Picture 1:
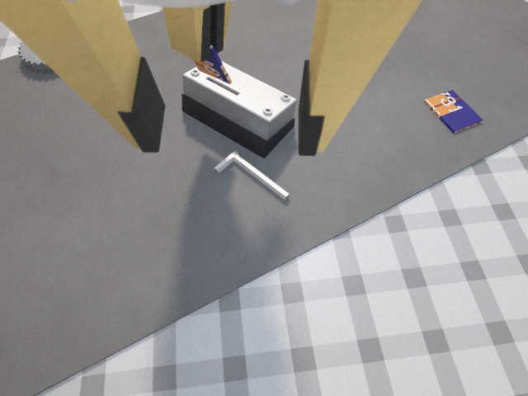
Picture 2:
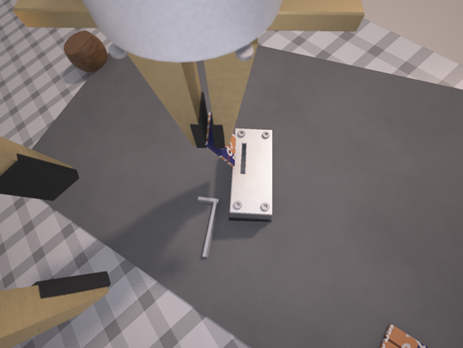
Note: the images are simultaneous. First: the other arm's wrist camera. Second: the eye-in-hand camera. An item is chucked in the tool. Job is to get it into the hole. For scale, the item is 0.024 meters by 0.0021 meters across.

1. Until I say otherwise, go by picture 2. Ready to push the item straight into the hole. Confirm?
No. Swing the item's tail end 30° right and 3° to the near side, pivoting on its leading end. Move the item 7.0 mm right. Then slide it straight in.
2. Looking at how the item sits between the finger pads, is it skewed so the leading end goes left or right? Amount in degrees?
right, 30°
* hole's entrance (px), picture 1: (222, 85)
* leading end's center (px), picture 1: (215, 76)
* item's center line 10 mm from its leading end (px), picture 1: (209, 66)
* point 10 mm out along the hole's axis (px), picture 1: (223, 71)
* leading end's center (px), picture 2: (234, 151)
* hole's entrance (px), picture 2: (243, 157)
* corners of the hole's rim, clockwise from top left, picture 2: (242, 143), (246, 143), (244, 173), (241, 173)
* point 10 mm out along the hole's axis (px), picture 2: (244, 152)
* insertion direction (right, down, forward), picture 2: [0.01, 0.35, 0.94]
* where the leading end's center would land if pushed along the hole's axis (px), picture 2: (234, 157)
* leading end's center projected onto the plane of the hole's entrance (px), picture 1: (214, 90)
